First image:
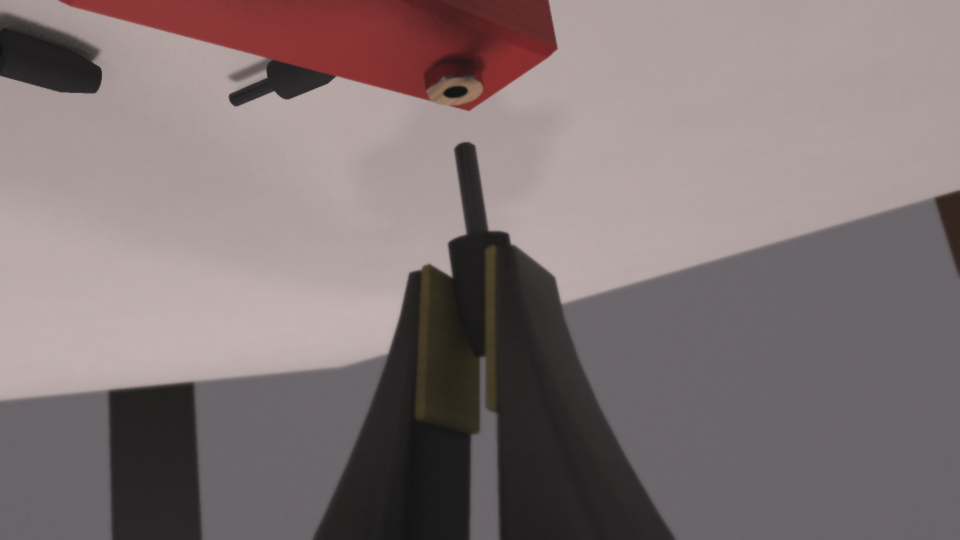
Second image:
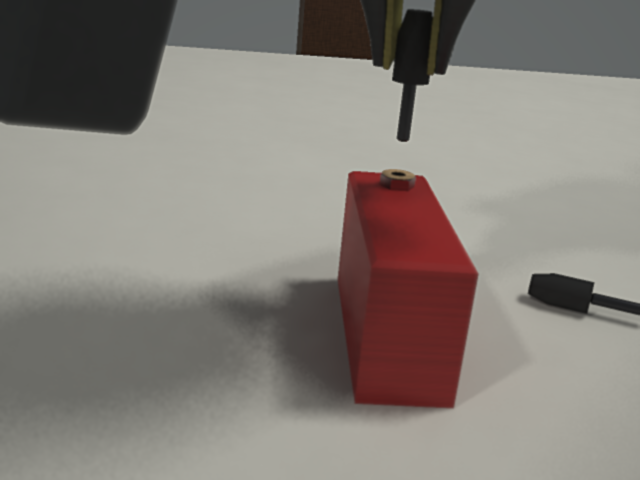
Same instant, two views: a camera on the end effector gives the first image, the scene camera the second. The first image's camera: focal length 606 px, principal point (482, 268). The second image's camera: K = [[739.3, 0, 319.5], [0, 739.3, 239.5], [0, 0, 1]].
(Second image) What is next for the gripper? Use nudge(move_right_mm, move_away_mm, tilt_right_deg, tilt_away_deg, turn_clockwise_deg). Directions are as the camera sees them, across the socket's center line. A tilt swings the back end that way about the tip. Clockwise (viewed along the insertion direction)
nudge(0.0, -0.2, 0, 0, 0)
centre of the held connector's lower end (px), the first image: (464, 145)
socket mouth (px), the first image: (455, 91)
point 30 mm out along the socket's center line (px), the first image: (479, 247)
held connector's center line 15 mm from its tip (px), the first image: (476, 223)
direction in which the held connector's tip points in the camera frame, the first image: [-0.15, -0.97, 0.20]
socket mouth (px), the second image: (398, 174)
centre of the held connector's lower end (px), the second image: (402, 140)
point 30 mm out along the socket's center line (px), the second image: (411, 76)
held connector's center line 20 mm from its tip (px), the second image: (411, 74)
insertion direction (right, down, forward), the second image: [-0.08, 0.92, 0.38]
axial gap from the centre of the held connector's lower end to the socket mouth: 10.6 mm
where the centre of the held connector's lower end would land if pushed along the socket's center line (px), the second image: (398, 174)
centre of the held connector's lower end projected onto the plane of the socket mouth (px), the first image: (456, 92)
